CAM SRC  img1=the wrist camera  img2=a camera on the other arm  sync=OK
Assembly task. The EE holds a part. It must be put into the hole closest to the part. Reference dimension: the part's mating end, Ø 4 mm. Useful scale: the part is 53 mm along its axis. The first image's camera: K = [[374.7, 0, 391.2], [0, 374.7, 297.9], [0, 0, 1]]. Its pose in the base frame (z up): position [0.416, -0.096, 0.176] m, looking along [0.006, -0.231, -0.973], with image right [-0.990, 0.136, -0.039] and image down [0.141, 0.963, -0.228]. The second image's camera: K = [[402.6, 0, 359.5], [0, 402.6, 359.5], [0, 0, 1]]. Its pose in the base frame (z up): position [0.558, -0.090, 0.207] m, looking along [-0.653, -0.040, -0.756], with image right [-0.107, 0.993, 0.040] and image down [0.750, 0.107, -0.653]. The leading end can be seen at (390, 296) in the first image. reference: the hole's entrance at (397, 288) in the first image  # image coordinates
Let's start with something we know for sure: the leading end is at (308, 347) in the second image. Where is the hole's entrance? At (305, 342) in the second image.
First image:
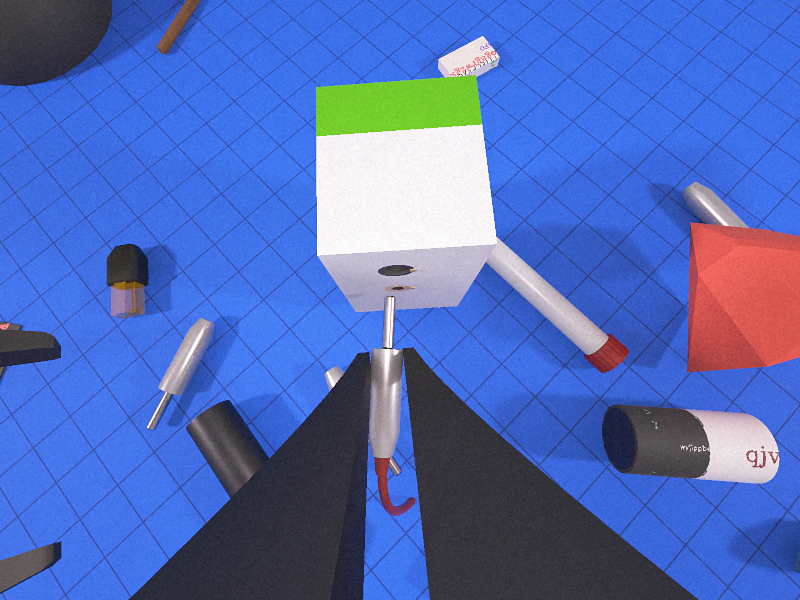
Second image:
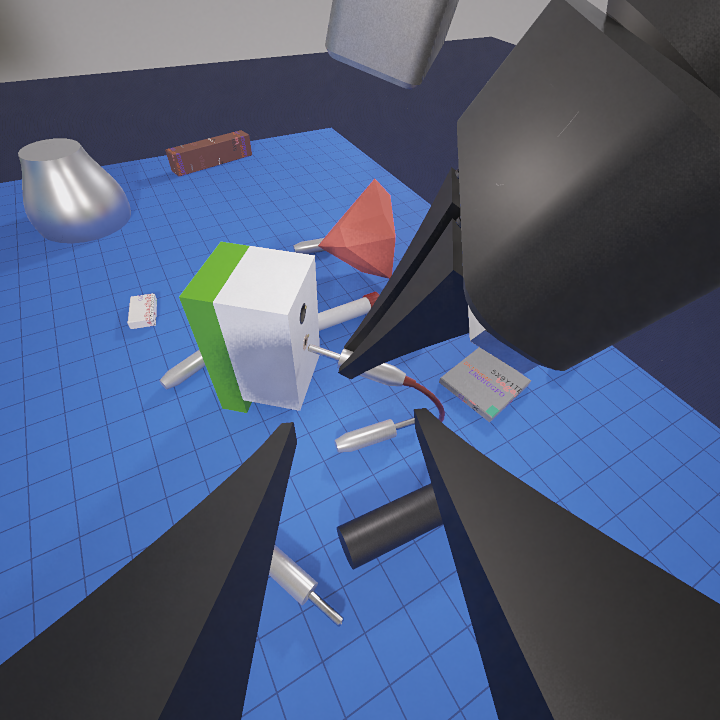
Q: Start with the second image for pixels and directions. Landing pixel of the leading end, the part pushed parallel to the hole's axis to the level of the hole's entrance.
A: (304, 346)
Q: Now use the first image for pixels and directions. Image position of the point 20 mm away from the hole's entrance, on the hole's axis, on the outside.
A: (401, 346)
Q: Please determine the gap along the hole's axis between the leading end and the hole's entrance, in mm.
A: 2.5 mm
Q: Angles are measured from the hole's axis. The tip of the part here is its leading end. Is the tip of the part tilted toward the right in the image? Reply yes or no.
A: yes
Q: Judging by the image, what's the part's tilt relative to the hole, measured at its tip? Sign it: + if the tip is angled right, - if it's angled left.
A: 6°
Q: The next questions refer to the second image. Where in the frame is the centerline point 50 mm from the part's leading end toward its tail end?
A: (398, 378)
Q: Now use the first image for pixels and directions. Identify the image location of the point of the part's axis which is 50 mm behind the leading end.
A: (382, 446)
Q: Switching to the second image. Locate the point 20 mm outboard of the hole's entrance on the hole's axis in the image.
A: (342, 348)
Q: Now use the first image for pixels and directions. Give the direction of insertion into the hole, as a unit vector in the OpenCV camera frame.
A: [-0.05, -0.97, 0.23]
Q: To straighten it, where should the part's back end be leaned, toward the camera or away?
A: It should be leaned toward the camera.
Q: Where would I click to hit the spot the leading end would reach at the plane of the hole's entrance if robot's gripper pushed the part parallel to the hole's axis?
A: (389, 289)
